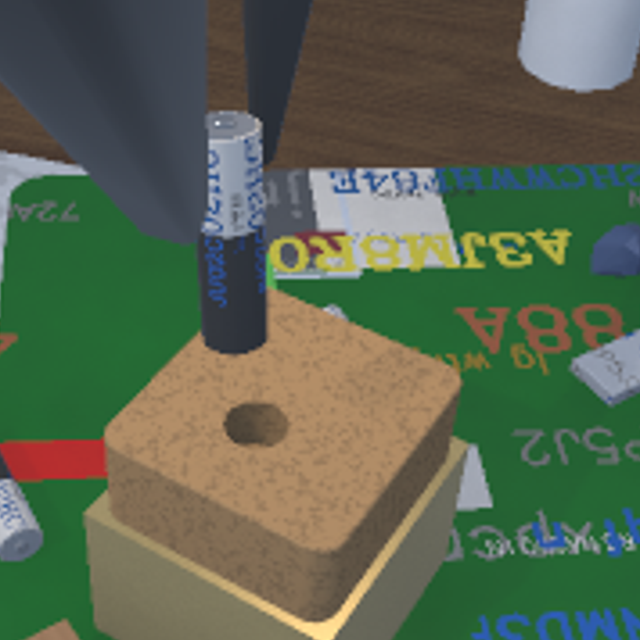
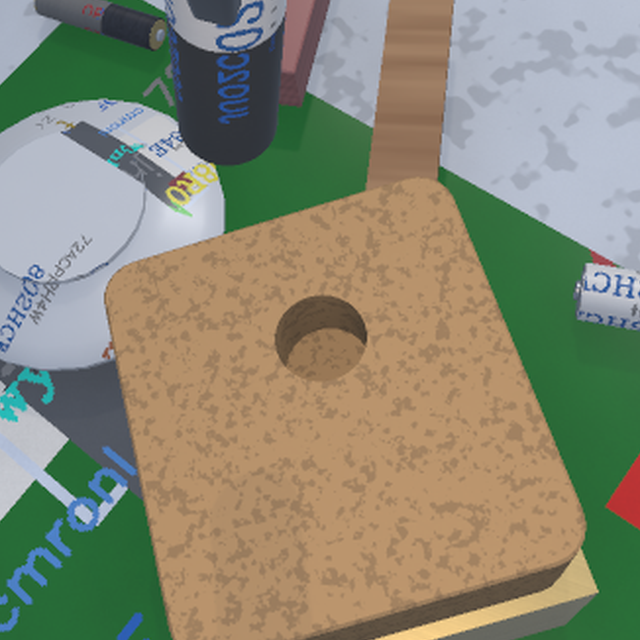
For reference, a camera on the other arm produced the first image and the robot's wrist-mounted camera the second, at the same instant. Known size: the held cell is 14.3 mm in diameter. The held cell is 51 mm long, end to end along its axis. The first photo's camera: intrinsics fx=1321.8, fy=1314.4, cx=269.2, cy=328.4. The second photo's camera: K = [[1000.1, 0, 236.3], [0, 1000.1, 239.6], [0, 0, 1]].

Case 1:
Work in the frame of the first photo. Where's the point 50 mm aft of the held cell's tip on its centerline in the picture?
[224, 124]
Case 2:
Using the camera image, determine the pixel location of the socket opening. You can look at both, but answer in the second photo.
[320, 337]
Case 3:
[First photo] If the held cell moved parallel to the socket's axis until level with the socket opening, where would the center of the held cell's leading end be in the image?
[232, 476]
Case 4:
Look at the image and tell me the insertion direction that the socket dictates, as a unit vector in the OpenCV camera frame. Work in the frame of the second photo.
[0.17, 0.45, 0.88]
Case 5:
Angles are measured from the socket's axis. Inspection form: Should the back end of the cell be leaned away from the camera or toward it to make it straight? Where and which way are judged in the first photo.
The back end should be leaned 10° toward the camera.
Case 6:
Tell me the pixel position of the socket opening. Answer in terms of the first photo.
[256, 424]
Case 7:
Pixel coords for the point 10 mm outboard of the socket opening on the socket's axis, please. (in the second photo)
[314, 315]
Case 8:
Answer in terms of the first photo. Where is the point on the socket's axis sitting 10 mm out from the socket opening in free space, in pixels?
[257, 396]
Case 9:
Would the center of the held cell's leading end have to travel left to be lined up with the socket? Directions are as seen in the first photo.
No
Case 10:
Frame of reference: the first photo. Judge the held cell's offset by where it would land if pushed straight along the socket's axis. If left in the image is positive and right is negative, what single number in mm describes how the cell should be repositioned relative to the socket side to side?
-5.5 mm
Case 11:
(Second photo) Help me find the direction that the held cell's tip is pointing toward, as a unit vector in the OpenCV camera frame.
[0.00, 0.39, 0.92]
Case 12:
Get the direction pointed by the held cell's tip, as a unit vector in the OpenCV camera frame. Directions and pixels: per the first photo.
[0.03, 0.84, 0.54]
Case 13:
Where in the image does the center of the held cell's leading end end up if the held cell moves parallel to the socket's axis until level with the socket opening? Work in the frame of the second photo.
[272, 259]
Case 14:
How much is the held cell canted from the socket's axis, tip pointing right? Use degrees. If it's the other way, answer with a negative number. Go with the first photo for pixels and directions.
4
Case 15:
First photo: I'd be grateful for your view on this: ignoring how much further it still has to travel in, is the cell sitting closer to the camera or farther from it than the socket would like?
closer
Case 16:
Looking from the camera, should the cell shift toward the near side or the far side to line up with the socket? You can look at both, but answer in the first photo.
Far side
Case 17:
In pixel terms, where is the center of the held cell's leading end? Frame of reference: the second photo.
[227, 122]
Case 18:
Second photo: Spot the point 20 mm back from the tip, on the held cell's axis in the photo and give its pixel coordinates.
[226, 44]
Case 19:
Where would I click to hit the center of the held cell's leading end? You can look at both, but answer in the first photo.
[235, 337]
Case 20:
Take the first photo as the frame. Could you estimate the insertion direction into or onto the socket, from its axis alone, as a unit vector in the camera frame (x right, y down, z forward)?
[-0.04, 0.73, 0.68]
